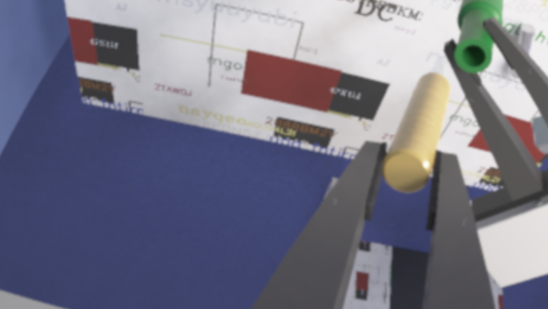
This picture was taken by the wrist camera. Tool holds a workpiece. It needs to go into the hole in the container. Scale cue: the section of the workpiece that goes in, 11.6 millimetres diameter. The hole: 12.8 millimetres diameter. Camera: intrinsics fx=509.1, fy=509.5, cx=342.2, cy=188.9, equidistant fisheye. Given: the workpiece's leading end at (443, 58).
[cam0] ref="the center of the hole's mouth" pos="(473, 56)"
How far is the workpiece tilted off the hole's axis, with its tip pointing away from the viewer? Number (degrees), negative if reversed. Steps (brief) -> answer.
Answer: Tip at (443, 58)
50 mm back along its center line: (432, 92)
If it were straight, that would be at (428, 107)
The difference has a component of 15.3 px toward the viewer
At about 2.06 px/mm, that's 15.3 / 2.06 = 7.4 mm
Its back end leans asin(7.4 / 50) = 9° that way, so its tip points away from the viewer
Answer: 9
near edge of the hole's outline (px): (476, 45)
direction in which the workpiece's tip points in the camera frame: [0.27, -0.51, 0.82]
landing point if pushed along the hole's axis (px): (445, 50)
